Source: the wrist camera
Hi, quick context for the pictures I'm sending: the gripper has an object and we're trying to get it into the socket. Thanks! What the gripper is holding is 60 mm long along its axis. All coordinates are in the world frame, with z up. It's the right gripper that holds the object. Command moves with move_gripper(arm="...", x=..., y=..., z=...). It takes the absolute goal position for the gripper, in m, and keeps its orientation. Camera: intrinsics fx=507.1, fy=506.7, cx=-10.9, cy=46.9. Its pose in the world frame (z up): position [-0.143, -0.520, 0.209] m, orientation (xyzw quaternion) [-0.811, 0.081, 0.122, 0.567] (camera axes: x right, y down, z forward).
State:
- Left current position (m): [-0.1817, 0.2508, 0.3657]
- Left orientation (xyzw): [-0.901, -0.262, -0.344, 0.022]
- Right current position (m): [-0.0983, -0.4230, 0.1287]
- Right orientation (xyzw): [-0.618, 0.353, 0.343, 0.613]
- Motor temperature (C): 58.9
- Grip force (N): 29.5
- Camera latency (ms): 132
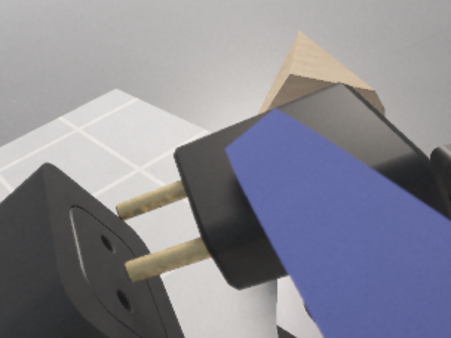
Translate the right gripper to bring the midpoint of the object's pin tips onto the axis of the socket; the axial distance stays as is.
move_gripper(arm="right", x=-0.0942, y=-0.4202, z=0.1220)
